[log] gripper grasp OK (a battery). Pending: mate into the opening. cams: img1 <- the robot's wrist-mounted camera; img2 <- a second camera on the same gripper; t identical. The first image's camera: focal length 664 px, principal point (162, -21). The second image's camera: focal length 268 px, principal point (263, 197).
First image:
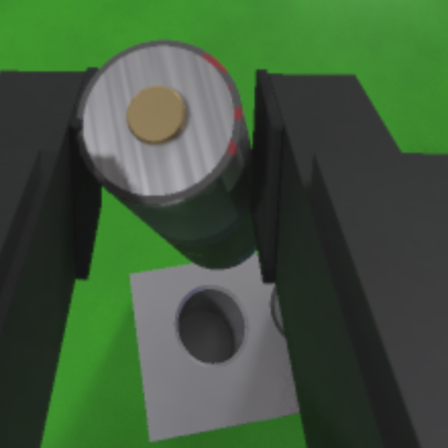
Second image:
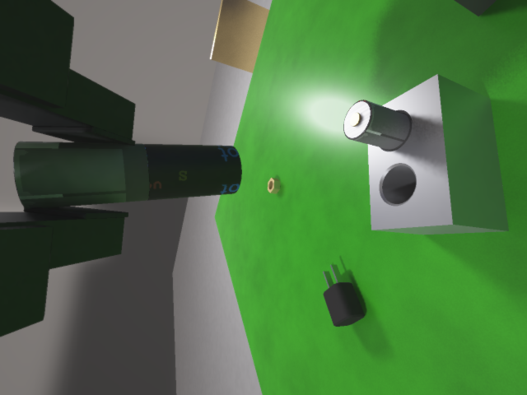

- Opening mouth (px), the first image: (211, 325)
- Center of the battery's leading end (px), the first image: (216, 216)
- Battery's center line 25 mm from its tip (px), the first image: (202, 192)
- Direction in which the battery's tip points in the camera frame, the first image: [0.17, 0.48, 0.86]
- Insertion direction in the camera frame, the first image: [-0.02, 0.58, 0.82]
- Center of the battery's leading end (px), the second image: (232, 170)
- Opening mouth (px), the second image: (396, 184)
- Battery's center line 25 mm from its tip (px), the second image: (173, 171)
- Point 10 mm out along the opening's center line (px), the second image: (383, 182)
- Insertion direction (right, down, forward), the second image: [0.91, 0.12, 0.40]
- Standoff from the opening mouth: 91.1 mm
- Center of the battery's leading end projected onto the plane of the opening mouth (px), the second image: (383, 194)
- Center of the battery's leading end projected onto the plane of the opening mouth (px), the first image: (193, 296)

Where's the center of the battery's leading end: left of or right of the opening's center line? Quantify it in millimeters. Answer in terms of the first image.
5.6 mm left

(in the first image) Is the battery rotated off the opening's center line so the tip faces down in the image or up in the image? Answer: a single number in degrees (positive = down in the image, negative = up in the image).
-5.7

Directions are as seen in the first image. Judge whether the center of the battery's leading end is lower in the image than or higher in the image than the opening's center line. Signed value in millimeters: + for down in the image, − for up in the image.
-8.4

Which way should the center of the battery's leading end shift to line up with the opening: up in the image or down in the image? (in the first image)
Down

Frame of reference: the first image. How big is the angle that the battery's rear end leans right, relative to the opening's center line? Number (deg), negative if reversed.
-11.0

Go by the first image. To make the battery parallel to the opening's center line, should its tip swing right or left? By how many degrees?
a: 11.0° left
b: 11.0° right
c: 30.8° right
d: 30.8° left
a

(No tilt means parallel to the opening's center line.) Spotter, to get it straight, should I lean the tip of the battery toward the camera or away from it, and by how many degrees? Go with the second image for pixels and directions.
Toward the camera, 7.7°

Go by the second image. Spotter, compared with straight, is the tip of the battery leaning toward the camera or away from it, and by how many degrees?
Away from the camera, 7.7°

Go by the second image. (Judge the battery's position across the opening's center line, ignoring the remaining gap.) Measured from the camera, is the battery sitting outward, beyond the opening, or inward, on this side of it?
Outward

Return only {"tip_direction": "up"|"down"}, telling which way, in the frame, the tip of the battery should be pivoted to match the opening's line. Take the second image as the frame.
{"tip_direction": "down"}
